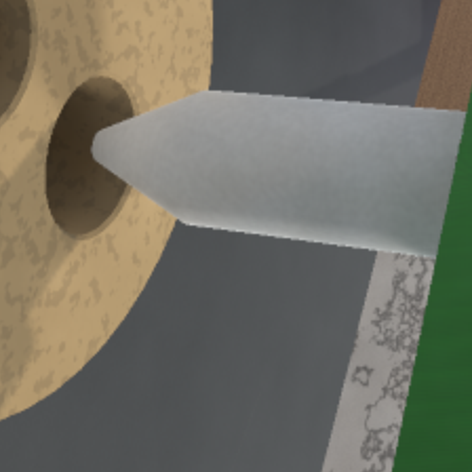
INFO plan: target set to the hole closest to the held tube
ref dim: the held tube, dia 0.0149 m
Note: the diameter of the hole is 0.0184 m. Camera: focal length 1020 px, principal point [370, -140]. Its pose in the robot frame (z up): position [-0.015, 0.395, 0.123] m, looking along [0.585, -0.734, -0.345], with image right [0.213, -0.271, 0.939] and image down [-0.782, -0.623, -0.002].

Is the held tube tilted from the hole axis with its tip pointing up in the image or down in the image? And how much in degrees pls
0°
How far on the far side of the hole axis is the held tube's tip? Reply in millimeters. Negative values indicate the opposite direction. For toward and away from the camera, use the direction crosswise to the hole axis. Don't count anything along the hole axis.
-1.3
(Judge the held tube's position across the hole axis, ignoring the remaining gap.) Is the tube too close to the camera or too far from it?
Too close
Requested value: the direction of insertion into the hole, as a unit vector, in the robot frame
[0.00, 0.00, -1.00]
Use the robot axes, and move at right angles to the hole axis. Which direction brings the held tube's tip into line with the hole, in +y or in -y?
-y
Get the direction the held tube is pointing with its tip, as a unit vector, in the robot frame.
[0.00, 0.00, -1.00]
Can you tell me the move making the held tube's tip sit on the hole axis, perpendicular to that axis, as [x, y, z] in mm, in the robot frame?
[-0.6, -1.5, 0.0]
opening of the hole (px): [96, 154]
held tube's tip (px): [101, 145]
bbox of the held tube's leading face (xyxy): [91, 129, 110, 161]
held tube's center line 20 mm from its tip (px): [253, 162]
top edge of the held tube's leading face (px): [104, 129]
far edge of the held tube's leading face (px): [109, 146]
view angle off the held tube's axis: 57°
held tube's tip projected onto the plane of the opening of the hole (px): [92, 144]
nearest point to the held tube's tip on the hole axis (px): [105, 155]
